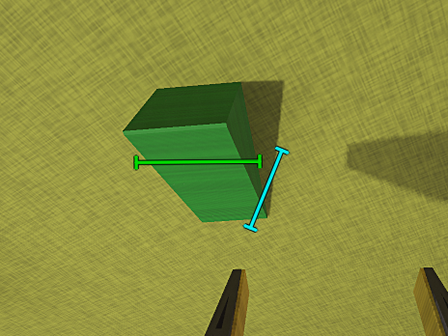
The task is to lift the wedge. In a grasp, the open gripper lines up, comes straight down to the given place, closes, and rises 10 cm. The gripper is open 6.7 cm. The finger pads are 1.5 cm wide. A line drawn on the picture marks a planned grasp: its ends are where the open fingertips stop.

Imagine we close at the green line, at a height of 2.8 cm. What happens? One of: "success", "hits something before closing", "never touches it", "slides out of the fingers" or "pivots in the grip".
success
